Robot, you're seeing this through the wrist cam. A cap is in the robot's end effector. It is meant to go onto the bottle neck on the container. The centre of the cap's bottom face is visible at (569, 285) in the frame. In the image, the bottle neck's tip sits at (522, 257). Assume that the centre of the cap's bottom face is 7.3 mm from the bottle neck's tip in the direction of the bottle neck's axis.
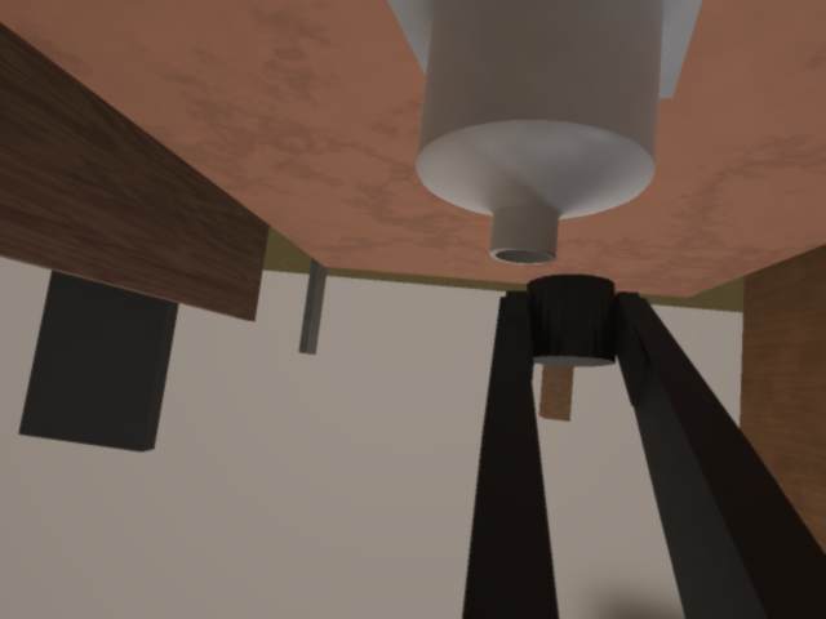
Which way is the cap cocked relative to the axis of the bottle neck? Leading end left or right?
Left
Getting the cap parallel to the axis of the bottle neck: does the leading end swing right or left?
Right
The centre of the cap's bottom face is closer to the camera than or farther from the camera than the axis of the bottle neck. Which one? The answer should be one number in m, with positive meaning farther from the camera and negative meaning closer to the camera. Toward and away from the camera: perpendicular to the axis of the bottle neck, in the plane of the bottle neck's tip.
0.000
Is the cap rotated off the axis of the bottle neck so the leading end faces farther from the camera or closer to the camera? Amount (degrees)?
Farther, 4°
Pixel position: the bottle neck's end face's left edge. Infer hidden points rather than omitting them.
(489, 255)
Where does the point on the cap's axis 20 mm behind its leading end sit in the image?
(569, 359)
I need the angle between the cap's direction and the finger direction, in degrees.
41°
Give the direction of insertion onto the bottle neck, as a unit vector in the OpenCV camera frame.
[0.11, -0.99, 0.12]
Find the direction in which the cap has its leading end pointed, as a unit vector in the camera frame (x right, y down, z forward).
[0.07, -0.98, 0.20]
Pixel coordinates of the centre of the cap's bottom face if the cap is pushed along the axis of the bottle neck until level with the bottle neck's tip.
(571, 259)
